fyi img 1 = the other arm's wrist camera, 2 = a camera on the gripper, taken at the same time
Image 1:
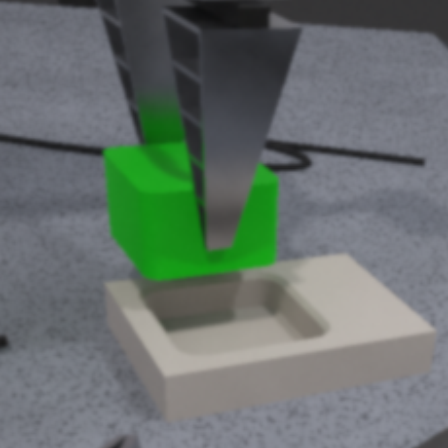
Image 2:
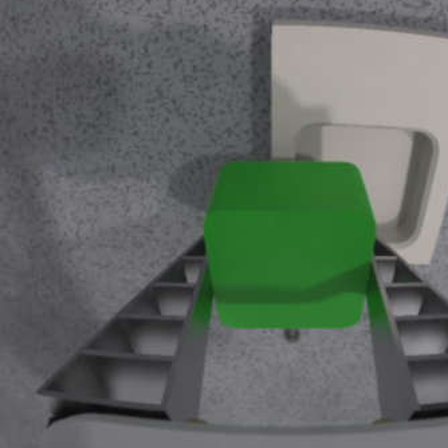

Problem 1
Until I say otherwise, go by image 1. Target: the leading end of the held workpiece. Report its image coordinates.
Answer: [192, 246]
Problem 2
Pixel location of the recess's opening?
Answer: [233, 310]
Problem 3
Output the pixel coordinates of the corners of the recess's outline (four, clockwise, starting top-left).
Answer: [138, 288], [273, 272], [332, 332], [185, 356]
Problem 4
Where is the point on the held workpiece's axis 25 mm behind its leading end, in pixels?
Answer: [190, 179]
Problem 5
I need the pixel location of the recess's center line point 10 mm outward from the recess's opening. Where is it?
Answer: [233, 284]
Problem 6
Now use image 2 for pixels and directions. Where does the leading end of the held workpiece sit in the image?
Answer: [289, 221]
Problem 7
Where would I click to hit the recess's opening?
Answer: [361, 192]
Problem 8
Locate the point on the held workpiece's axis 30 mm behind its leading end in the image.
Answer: [289, 276]
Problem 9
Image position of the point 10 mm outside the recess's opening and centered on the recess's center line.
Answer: [365, 206]
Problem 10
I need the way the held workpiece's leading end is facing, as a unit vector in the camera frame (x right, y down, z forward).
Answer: [0.00, -0.61, 0.79]
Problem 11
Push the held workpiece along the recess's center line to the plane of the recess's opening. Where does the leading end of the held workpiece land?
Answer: [289, 202]
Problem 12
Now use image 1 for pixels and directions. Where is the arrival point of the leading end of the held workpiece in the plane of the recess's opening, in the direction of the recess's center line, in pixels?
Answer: [193, 280]
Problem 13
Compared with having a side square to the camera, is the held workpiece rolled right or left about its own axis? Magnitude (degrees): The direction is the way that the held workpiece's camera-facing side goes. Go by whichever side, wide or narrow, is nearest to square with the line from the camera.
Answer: right, 19°
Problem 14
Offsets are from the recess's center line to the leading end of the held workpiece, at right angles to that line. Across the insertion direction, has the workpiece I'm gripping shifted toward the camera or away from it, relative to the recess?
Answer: It has shifted away from the camera.
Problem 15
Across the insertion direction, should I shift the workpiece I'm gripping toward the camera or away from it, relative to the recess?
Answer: I should shift it toward the camera.
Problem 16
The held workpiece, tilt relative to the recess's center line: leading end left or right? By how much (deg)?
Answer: 0°
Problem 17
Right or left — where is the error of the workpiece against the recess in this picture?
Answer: Left
